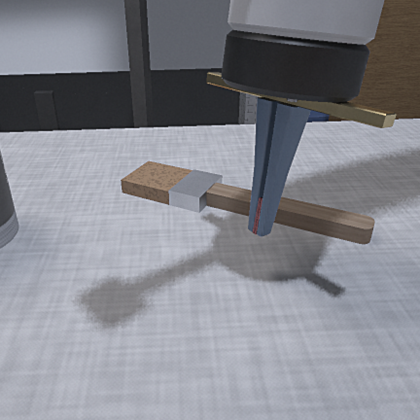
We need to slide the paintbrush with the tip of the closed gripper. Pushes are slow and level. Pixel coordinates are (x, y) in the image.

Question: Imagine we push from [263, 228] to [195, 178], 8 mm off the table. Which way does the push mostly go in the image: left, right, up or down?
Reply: left

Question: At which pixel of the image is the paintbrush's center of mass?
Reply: [217, 195]

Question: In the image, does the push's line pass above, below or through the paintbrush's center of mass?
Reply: Through it

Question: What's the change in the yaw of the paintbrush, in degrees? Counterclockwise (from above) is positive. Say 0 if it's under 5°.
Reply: 0
